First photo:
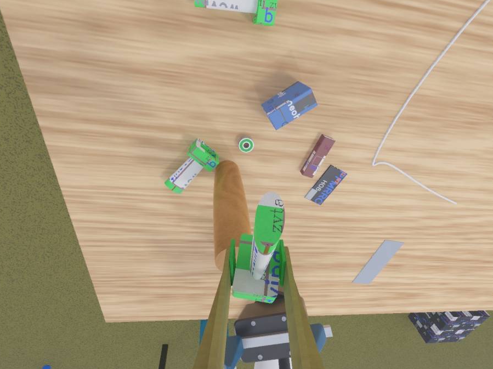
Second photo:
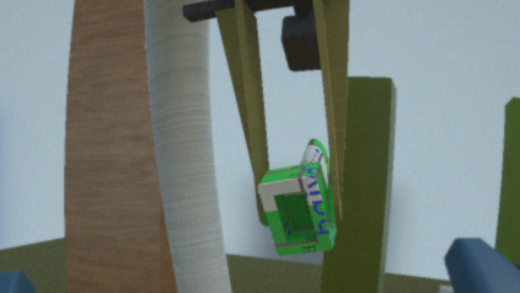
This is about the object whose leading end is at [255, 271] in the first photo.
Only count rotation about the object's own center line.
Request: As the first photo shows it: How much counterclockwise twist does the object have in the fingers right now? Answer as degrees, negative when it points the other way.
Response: -6.9
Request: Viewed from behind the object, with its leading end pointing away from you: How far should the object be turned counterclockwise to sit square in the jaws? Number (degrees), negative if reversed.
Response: 6.9
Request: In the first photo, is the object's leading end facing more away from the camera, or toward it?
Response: Away
